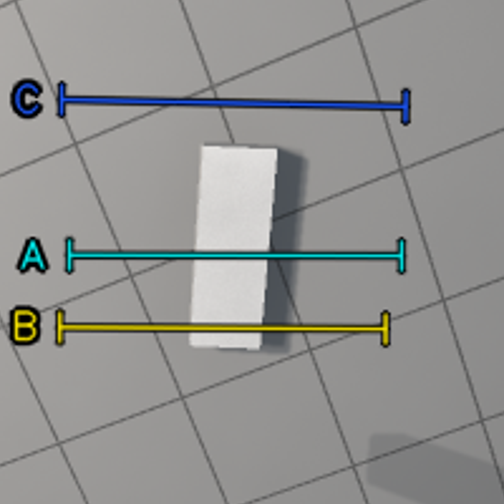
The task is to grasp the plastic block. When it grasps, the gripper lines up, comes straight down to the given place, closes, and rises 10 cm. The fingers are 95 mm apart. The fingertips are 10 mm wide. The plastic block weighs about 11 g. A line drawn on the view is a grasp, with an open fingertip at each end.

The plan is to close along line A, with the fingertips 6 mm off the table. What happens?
It's held firmly, and lifts cleanly.
